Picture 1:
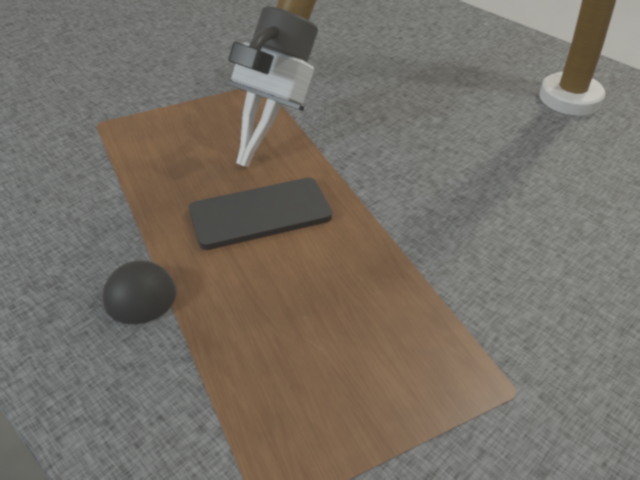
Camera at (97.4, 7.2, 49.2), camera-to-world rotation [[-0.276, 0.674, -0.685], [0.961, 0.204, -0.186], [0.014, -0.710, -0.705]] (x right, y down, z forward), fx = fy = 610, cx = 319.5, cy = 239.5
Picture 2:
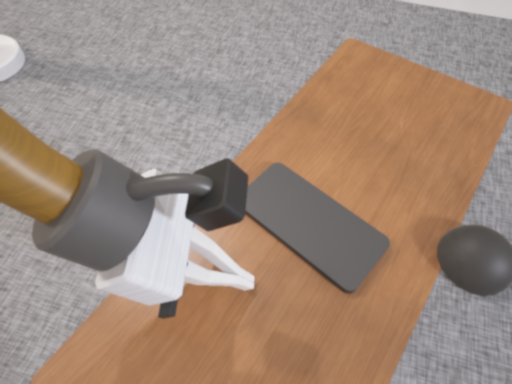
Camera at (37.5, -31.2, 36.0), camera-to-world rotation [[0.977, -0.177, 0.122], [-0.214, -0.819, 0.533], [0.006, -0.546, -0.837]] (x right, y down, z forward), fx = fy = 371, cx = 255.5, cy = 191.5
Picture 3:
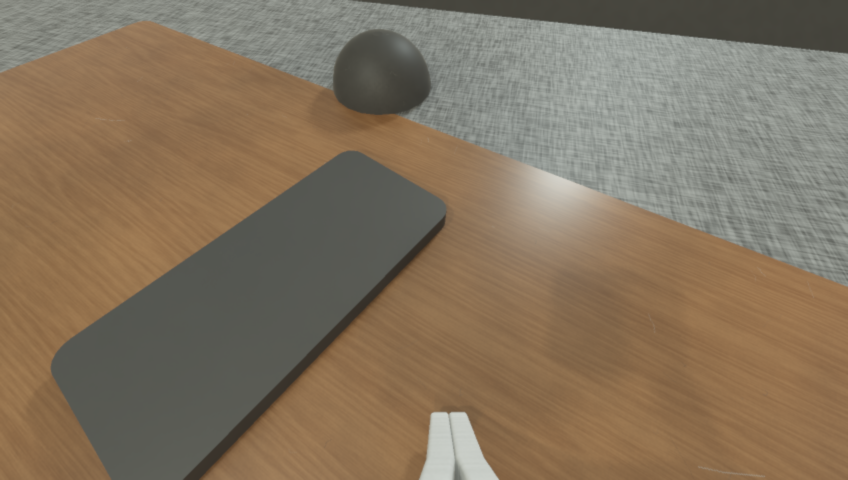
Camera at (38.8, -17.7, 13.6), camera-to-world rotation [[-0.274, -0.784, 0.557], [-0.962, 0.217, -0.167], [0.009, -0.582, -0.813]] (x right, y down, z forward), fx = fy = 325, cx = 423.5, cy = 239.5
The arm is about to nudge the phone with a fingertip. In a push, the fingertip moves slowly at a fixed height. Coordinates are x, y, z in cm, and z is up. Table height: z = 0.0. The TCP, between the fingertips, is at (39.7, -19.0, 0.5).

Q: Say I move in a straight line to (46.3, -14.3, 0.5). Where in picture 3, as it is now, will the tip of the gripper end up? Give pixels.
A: (299, 295)

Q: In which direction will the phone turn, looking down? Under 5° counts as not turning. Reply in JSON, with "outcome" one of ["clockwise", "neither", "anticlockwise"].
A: {"outcome": "neither"}

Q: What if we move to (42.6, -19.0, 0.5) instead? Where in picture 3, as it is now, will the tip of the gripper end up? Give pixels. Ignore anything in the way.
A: (425, 349)
